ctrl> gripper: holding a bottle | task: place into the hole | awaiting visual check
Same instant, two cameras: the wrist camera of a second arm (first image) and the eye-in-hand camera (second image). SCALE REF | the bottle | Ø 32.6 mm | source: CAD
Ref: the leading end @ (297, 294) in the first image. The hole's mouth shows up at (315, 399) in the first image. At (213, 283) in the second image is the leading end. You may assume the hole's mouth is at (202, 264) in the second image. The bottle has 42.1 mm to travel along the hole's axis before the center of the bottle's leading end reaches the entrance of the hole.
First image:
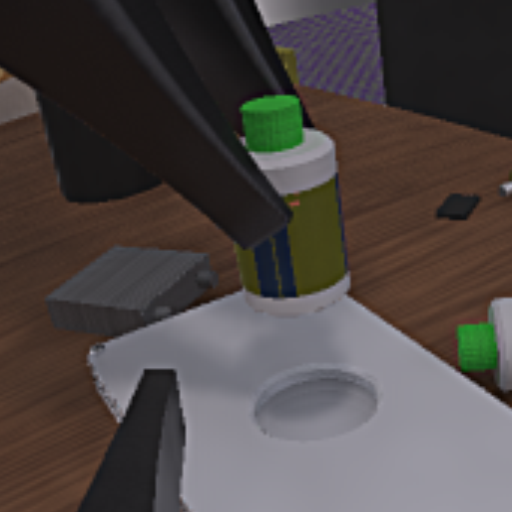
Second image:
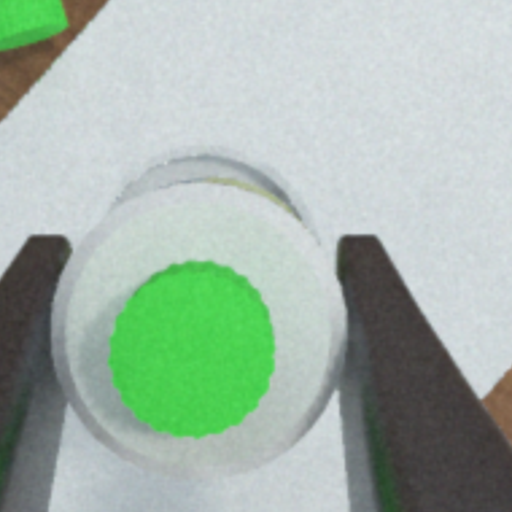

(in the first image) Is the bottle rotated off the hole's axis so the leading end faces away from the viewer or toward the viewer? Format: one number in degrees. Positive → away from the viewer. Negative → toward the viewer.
0
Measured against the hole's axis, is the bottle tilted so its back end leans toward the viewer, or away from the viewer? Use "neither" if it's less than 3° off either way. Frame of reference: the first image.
neither
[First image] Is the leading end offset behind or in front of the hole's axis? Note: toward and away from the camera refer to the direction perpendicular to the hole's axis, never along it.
In front
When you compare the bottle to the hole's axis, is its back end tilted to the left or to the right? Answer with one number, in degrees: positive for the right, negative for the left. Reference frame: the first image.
0
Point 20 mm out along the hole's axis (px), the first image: (307, 349)
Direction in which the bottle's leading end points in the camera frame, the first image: [0.09, 0.83, 0.55]
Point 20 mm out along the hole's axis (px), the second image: (198, 275)
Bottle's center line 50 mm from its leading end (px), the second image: (197, 336)
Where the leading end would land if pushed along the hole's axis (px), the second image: (219, 258)
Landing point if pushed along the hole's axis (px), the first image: (315, 405)
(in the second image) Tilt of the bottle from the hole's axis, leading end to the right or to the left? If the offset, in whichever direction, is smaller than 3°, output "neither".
neither
